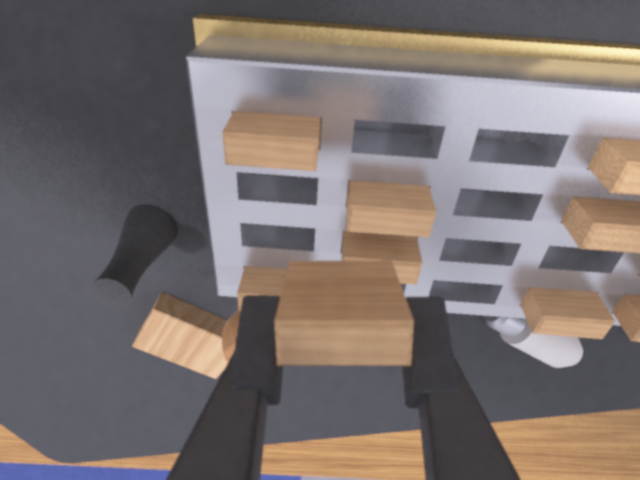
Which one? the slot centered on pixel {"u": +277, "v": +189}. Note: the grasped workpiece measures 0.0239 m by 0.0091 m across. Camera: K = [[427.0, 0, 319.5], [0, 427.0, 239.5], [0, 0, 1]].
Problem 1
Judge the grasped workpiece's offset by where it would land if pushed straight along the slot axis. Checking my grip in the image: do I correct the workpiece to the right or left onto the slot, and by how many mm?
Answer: Left, 19.9 mm

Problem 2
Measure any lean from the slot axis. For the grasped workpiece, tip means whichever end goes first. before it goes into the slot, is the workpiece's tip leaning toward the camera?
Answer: no

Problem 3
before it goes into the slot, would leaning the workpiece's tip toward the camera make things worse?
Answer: no

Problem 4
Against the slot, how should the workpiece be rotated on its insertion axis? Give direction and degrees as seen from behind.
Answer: Clockwise 4.9°

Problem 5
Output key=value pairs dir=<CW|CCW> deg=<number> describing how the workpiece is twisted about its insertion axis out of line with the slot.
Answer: dir=CCW deg=4.9

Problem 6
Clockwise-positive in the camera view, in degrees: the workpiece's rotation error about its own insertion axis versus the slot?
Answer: -4.9°
